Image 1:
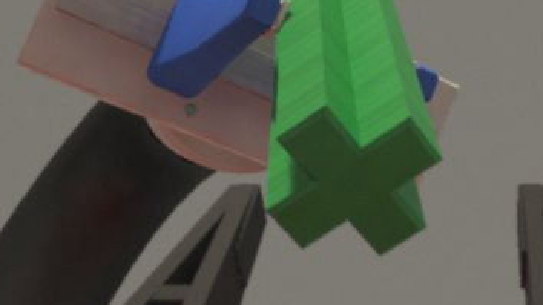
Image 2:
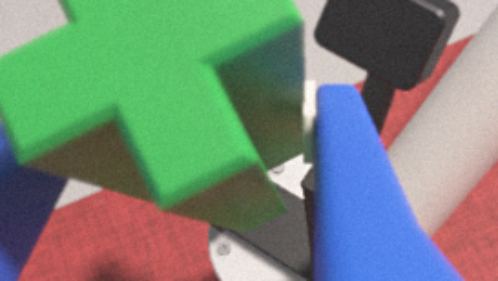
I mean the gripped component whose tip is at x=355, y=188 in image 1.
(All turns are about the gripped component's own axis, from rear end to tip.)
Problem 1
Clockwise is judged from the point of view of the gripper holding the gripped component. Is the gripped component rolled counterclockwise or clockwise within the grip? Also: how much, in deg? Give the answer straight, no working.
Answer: Counterclockwise, 27.7°
